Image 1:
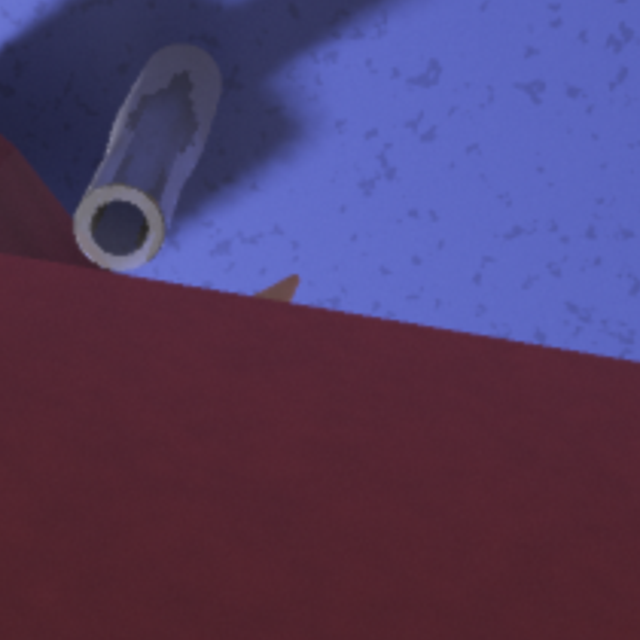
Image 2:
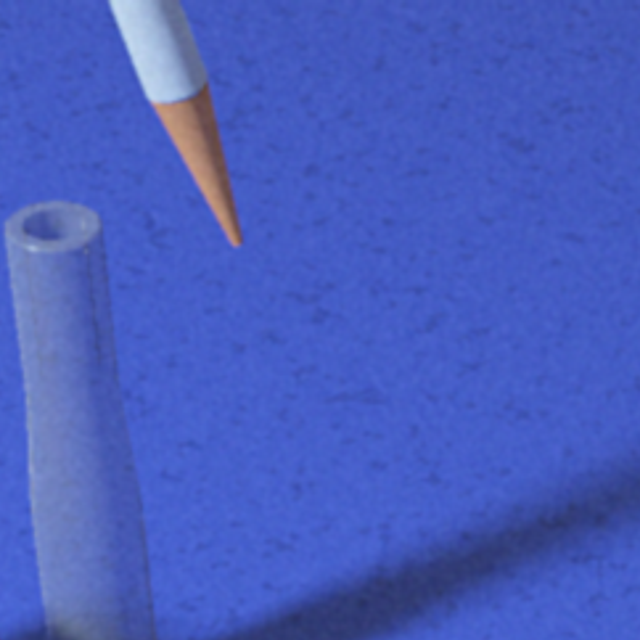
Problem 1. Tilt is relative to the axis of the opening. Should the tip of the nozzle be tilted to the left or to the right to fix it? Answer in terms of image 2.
The tip should be tilted to the left.
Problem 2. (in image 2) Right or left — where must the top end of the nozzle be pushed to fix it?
It must be pushed to the right.
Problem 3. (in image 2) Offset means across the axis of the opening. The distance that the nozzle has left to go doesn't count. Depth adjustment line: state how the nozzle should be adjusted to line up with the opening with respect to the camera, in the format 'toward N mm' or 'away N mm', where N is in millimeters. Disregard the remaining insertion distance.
away 9.1 mm
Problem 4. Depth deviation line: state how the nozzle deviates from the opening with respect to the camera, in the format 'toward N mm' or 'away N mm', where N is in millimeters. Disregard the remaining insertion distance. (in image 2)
toward 9.1 mm
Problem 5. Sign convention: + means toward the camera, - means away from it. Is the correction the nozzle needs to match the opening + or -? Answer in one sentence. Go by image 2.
The correction is -.
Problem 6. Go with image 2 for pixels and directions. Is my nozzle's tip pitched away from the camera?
No.
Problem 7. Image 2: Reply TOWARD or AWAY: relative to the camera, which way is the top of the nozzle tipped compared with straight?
AWAY
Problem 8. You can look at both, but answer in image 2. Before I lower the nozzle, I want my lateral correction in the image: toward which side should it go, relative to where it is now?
The left.
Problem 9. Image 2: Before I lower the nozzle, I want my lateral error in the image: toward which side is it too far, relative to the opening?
The right.
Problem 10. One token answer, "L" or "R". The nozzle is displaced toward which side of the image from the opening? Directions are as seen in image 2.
R
